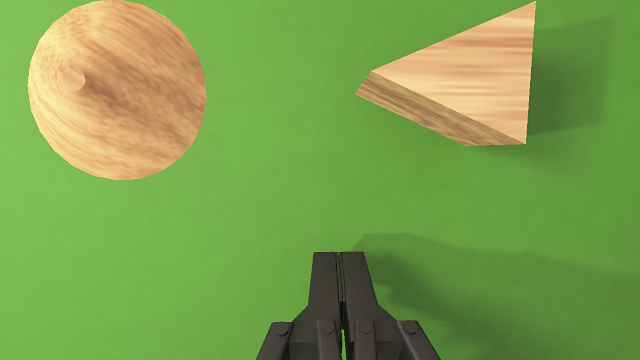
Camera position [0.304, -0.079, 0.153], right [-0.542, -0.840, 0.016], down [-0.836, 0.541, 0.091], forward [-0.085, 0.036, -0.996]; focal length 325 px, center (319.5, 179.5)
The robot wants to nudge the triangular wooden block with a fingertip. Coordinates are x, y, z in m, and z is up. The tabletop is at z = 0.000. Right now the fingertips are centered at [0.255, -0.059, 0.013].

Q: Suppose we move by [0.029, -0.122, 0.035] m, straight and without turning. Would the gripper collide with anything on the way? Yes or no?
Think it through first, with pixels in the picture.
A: Path of the gripper's tip: [337, 266] to [625, 24]
Height above the table: 0.013 m to 0.049 m
After 0.069 m, a finger hits the triangular wooden block at [500, 137].
Answer: Yes

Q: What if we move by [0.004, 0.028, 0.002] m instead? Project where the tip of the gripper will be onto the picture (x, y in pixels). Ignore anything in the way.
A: [278, 295]

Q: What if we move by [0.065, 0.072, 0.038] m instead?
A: [47, 263]

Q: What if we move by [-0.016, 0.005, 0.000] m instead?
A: [347, 301]

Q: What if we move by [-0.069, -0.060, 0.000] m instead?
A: [530, 320]

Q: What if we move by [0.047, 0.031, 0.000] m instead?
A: [218, 217]
